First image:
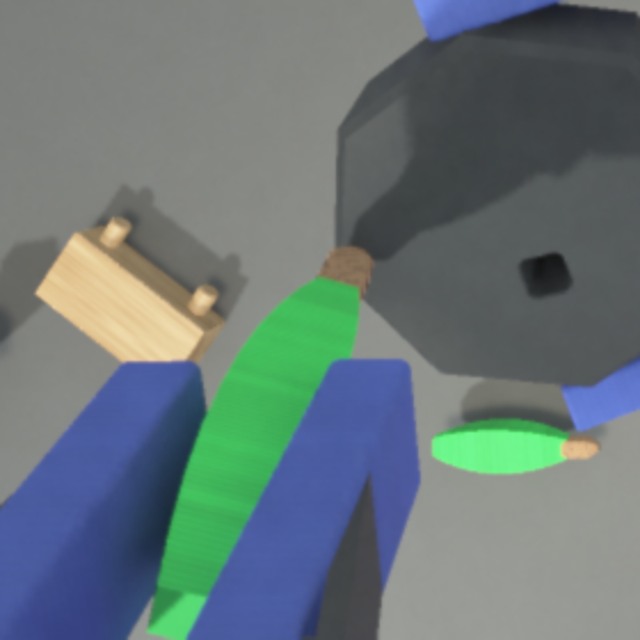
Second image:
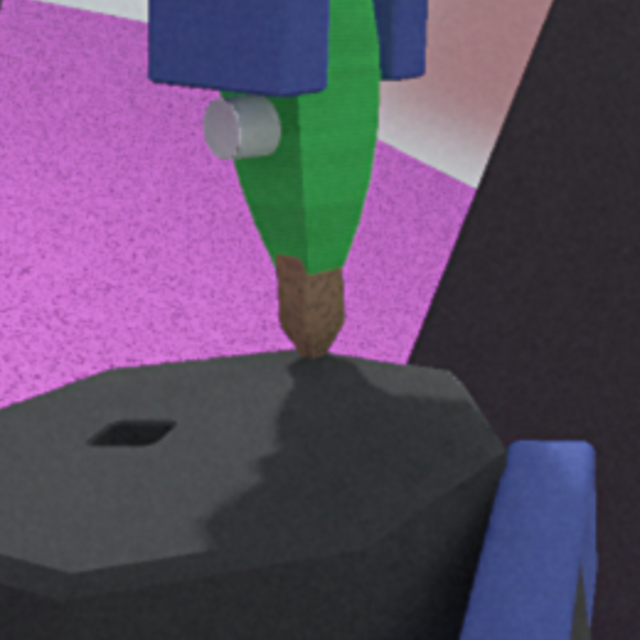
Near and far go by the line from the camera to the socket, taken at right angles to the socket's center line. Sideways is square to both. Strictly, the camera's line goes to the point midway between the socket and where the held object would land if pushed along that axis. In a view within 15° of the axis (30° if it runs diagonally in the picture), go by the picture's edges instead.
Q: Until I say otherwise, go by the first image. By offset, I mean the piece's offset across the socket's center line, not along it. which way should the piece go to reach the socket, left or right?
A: right
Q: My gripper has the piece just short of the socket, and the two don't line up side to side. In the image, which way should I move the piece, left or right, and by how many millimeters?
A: Right, 23.3 mm
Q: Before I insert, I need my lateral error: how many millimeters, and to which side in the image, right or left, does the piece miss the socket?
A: 23.3 mm, left
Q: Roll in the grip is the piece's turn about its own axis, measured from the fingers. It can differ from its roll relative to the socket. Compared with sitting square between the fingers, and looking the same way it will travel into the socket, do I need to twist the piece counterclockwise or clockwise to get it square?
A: counterclockwise
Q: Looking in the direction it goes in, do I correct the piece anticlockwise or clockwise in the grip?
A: anticlockwise
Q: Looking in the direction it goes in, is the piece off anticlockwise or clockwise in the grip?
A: clockwise
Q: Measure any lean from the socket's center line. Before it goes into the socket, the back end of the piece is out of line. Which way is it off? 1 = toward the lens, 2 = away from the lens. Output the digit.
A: 2
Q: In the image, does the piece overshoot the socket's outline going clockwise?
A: Yes.
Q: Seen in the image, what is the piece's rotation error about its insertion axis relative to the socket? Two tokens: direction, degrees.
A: clockwise 34.7
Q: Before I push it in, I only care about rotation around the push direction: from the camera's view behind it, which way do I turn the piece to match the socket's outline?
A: Counterclockwise
